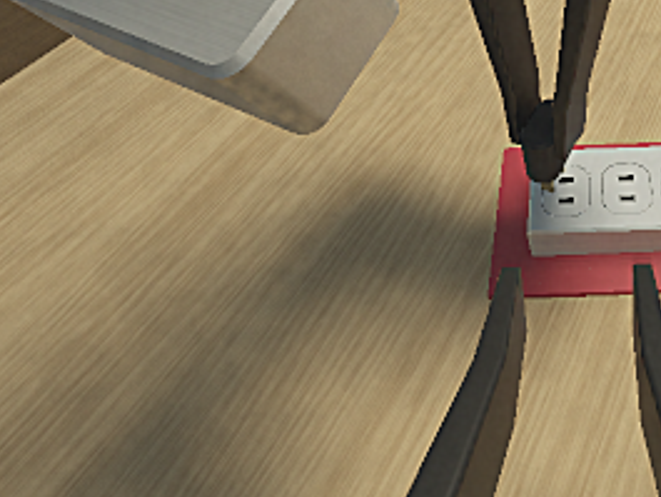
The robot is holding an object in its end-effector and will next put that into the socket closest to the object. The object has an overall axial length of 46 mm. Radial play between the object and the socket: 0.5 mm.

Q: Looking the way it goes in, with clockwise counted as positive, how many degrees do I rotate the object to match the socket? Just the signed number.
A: -22
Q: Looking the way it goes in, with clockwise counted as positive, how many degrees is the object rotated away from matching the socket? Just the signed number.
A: +22
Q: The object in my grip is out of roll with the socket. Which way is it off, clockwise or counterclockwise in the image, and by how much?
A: Clockwise, by 22°.
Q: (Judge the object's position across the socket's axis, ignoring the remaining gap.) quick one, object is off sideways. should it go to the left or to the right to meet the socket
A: to the right
